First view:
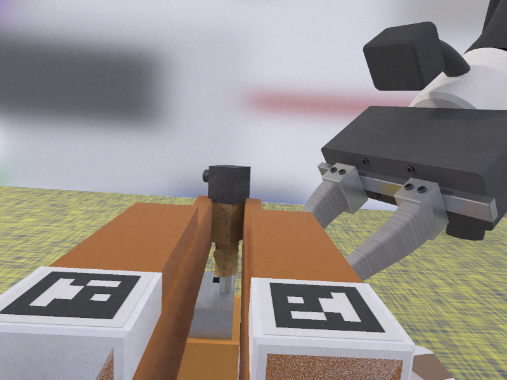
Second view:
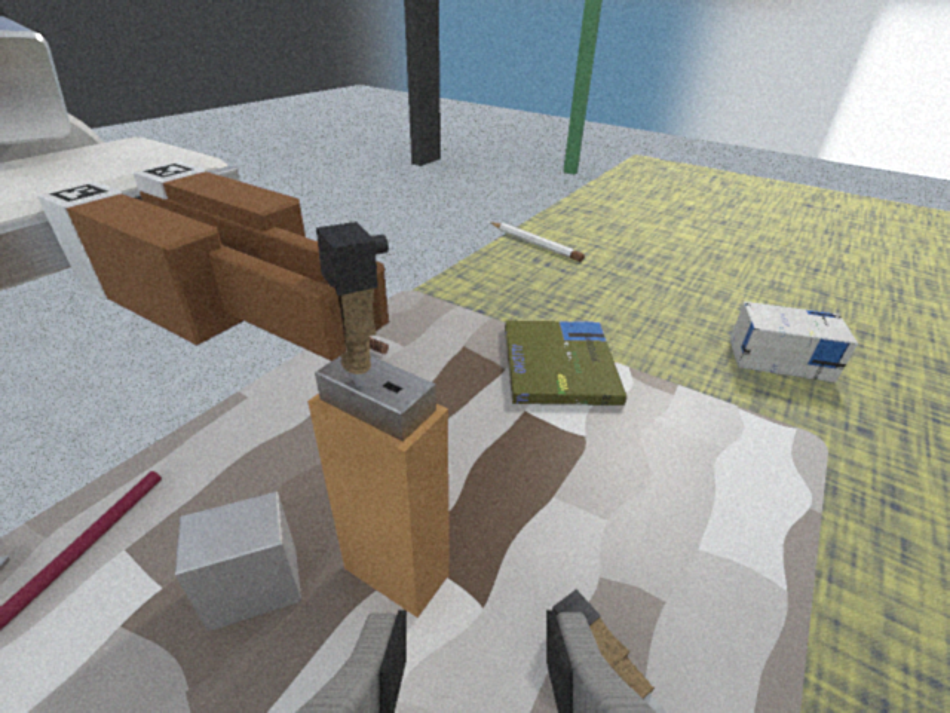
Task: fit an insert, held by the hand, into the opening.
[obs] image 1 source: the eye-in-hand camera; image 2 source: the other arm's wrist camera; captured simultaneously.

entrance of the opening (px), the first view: [216, 279]
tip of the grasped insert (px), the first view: [225, 290]
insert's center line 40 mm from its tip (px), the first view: [229, 186]
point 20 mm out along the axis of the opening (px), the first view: [219, 232]
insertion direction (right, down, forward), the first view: [-0.06, 0.98, 0.16]
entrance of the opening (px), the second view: [392, 387]
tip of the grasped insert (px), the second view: [357, 381]
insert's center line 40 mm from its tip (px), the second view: [347, 261]
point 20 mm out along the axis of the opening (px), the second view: [387, 331]
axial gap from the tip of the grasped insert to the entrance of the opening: 0.3 mm
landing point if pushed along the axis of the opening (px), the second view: [357, 382]
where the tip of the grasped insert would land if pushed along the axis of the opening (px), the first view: [225, 290]
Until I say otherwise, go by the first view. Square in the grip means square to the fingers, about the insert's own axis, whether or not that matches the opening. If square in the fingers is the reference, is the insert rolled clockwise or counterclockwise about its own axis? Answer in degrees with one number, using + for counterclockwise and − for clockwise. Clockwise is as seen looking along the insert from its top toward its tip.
-26
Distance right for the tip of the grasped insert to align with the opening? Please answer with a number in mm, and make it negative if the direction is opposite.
-3.6
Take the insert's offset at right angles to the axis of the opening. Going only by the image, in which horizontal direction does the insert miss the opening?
Rightward
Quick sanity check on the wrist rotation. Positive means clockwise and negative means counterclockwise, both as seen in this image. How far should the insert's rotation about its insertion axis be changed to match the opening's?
-26°
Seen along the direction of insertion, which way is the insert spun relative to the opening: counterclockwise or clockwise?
It's spun clockwise.
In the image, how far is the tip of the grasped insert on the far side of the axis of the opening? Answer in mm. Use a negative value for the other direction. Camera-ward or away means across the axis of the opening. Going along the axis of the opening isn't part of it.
-10.4
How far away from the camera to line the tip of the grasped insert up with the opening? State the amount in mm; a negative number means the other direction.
10.4
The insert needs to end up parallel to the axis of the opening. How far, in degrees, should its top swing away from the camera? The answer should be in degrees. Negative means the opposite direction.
-3
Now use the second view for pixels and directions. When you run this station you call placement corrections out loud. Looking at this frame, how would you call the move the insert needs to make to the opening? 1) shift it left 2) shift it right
2
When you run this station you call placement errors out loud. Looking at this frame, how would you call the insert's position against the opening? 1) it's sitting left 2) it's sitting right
1
